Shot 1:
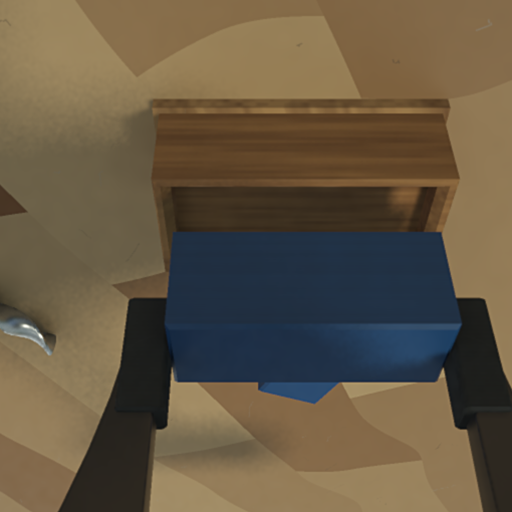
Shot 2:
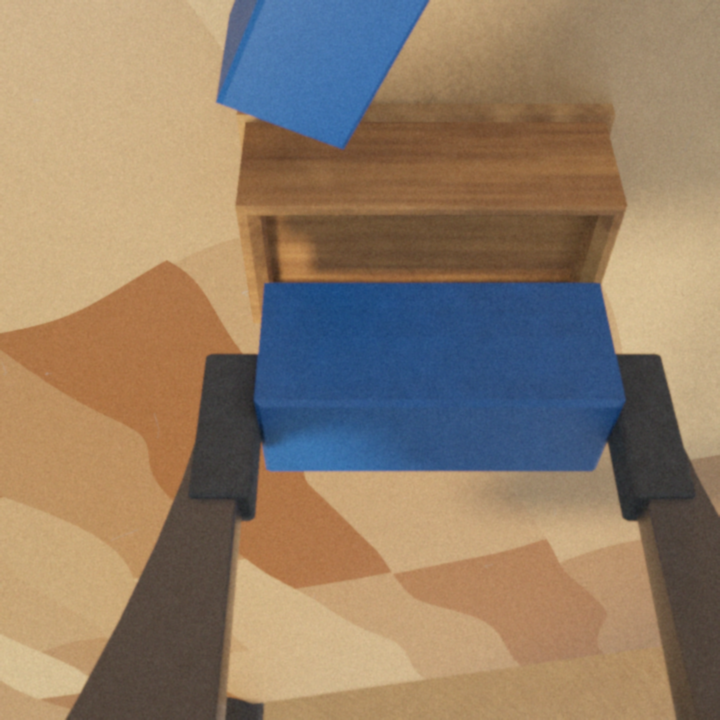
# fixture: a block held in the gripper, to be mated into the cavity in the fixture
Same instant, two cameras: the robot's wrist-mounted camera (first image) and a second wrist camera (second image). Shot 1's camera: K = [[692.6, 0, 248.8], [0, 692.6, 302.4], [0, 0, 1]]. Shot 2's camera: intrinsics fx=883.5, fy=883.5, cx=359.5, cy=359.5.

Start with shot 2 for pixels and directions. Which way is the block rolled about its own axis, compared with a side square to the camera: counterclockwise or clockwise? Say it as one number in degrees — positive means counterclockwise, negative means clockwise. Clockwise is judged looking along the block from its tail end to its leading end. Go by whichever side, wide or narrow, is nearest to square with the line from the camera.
-6

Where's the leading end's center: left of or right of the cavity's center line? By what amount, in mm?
0.1 mm left

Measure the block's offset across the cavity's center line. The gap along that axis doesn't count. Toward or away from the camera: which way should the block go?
Toward the camera

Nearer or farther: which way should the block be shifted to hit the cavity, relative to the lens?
Nearer
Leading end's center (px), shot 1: x=303, y=261
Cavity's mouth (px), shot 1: x=301, y=230
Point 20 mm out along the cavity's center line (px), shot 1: x=305, y=299
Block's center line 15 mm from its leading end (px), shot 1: x=307, y=317
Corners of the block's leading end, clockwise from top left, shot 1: x=177, y=231, x=435, y=231, x=417, y=288, x=184, y=288
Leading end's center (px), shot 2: x=428, y=319
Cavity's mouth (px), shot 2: x=425, y=270
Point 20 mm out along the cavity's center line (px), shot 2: x=431, y=359
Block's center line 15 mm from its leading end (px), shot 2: x=432, y=390
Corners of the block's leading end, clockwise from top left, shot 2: x=269, y=282, x=593, y=282, x=571, y=352, x=278, y=352
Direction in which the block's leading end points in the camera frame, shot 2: [0.00, -0.80, 0.60]
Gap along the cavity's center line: 10.4 mm
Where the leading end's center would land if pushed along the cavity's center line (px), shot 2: x=425, y=275
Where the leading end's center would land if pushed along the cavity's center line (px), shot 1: x=301, y=226
